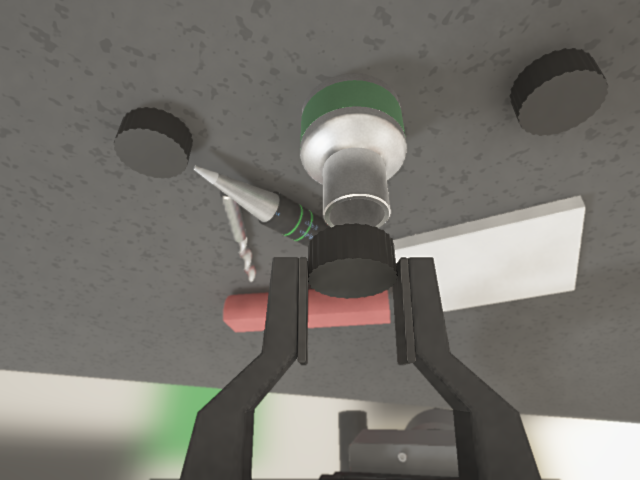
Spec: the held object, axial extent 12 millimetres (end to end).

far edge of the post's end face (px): (357, 233)
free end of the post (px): (356, 216)
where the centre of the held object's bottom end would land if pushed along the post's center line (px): (349, 223)
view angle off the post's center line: 54°
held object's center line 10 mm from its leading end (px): (352, 275)
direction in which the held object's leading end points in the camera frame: [0.00, -0.84, 0.54]
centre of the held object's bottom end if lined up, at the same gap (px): (358, 240)
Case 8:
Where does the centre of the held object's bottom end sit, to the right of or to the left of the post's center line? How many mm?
2 mm left
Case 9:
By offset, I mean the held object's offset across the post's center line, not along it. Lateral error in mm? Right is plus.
-2 mm
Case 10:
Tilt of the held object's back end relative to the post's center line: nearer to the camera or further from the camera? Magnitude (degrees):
0°
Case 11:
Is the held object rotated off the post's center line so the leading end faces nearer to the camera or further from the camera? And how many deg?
0°
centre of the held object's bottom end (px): (350, 247)
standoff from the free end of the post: 9 mm
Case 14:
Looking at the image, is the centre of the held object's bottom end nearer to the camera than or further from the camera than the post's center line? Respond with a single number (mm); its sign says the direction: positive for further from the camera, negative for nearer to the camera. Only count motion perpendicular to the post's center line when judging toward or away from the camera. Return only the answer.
4
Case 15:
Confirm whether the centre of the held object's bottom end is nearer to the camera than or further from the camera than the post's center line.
further
